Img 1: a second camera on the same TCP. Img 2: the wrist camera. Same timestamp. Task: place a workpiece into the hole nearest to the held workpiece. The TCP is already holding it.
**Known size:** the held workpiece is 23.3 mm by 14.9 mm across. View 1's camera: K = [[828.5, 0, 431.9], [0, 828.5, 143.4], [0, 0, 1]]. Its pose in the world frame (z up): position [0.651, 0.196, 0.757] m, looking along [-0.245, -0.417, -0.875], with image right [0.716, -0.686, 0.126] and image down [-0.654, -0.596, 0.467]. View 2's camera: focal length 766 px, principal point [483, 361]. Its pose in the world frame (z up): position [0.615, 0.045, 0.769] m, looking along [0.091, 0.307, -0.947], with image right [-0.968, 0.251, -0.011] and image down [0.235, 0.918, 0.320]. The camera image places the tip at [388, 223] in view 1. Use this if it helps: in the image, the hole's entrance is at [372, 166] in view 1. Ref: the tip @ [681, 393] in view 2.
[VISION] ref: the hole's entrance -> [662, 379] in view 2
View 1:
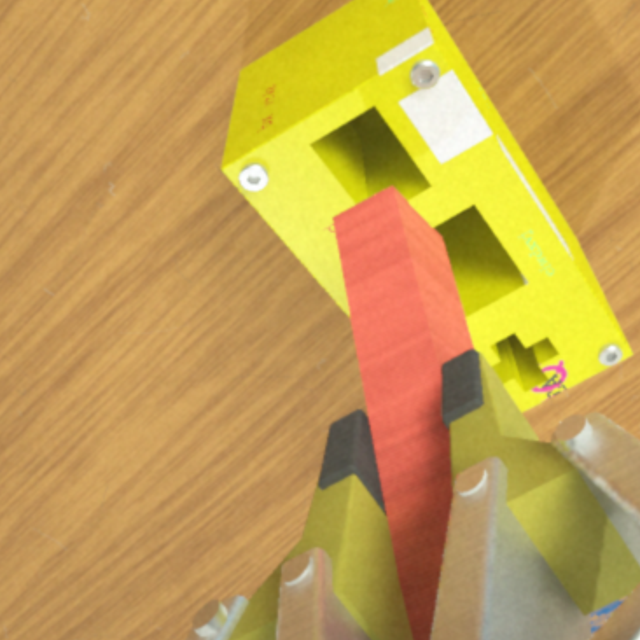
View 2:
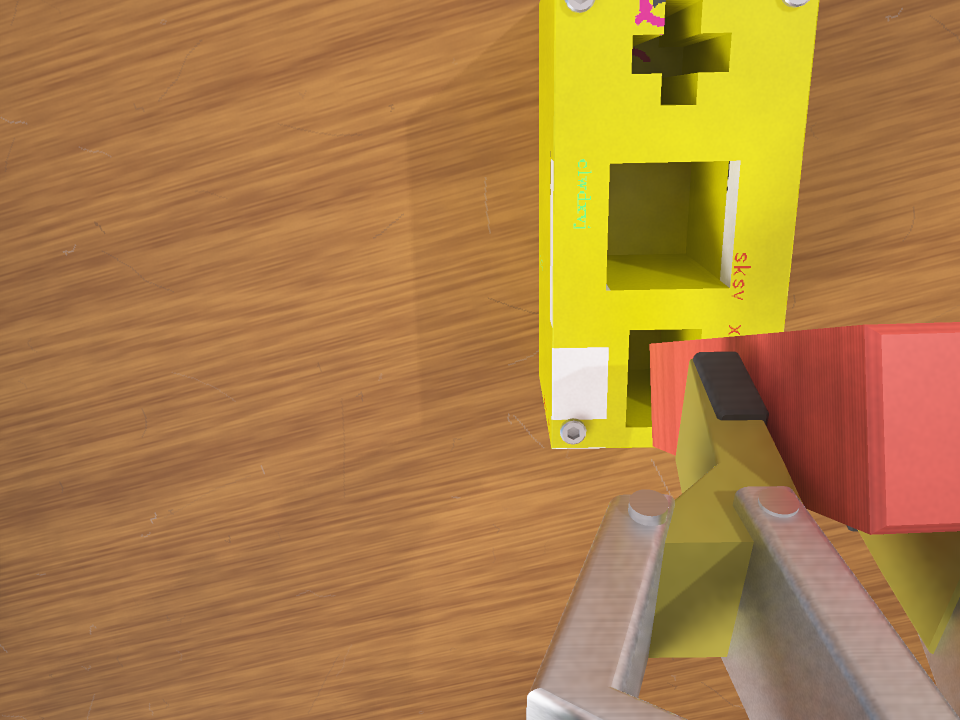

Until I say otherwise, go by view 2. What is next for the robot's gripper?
Tilt the workpiece's rear end 3.5° to the left and 18.7° toward the bottom of the picture, pivoting on its tip. Move the workpiece 3.8 mm toward the bottom of the picture. Then push it straight in.
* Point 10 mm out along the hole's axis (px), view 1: [375, 187]
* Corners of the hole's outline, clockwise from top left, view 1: [308, 144], [374, 105], [432, 186], [370, 222]
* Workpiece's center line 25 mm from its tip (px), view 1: [411, 320]
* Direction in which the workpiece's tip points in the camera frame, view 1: [-0.22, -0.71, 0.67]
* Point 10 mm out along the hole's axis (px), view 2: [671, 393]
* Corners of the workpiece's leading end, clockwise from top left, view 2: [653, 349], [707, 347], [709, 438], [656, 440]
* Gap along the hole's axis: 20.2 mm
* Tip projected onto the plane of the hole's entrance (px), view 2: [663, 365]
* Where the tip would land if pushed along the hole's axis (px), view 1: [381, 177]
